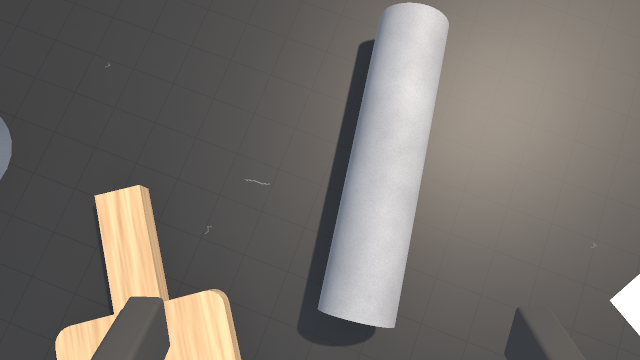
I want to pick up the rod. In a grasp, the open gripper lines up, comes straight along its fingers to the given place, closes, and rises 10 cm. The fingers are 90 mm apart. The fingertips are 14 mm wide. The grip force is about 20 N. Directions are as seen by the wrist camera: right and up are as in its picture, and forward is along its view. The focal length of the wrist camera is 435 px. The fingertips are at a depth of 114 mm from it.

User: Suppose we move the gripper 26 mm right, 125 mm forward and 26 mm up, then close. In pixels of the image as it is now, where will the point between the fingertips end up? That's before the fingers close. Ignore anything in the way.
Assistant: (375, 202)

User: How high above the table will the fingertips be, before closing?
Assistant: 26 mm

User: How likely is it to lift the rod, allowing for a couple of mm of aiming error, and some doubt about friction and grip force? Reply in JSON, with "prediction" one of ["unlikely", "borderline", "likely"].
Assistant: {"prediction": "likely"}
